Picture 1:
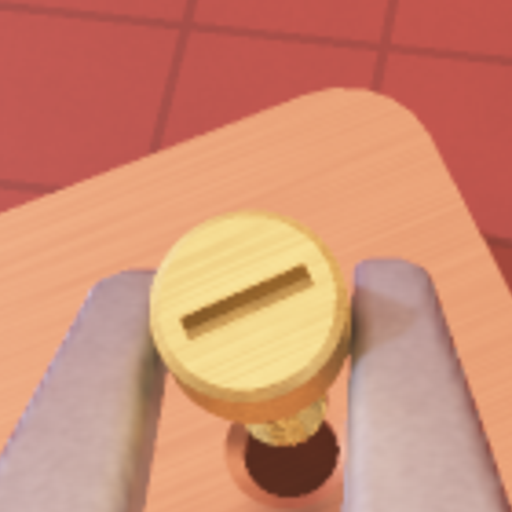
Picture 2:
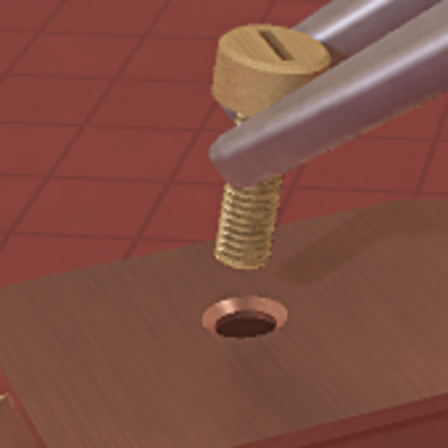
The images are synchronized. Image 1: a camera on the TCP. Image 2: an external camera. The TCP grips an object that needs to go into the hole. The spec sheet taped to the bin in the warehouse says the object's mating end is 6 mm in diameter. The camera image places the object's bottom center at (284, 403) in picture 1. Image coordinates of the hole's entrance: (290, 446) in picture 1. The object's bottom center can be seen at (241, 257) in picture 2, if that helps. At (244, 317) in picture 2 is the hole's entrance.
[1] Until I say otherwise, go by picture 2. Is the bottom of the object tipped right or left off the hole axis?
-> left
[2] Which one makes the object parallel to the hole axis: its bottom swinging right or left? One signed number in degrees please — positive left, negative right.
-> -11.3
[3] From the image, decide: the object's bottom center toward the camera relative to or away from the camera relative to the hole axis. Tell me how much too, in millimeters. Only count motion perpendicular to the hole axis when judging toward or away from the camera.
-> 0.2 mm away
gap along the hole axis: 7.1 mm
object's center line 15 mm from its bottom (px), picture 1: (262, 344)
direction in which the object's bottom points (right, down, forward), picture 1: [0.02, 0.40, 0.91]
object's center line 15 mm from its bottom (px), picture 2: (262, 129)
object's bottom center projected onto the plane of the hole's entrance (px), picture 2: (245, 316)
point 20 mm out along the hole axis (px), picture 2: (234, 146)
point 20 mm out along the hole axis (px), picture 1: (262, 314)
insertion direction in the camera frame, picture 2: [0.01, 0.91, 0.41]
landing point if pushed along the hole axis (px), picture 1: (293, 447)
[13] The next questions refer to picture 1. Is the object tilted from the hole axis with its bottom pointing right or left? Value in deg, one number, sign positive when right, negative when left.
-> +2.1
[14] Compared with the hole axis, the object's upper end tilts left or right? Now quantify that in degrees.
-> 2.1 degrees left
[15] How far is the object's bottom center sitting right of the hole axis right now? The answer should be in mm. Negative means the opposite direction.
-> +0.2
